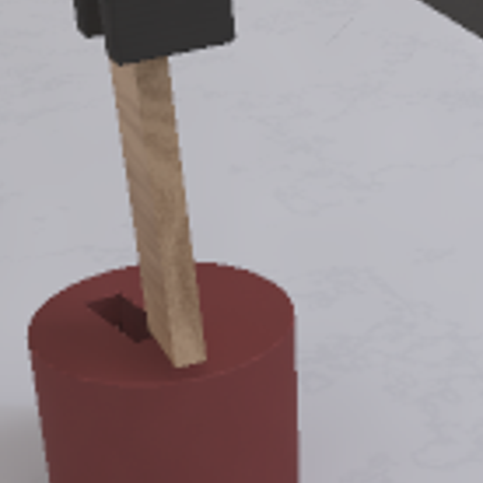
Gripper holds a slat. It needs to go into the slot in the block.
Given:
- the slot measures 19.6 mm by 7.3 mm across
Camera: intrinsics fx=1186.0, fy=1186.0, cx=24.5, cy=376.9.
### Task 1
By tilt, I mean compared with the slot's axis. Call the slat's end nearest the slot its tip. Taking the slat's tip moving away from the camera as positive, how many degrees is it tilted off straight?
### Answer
-4°
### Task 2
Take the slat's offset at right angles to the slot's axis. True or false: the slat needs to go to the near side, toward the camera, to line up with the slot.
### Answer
False
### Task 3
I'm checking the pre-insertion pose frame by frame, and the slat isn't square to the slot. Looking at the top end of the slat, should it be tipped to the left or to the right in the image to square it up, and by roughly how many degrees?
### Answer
To the right, about 2°
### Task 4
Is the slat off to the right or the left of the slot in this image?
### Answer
The right
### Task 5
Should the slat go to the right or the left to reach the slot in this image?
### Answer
The left
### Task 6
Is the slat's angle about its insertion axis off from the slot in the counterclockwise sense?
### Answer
No.
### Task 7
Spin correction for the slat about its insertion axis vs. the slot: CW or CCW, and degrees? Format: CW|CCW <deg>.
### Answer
CCW 15
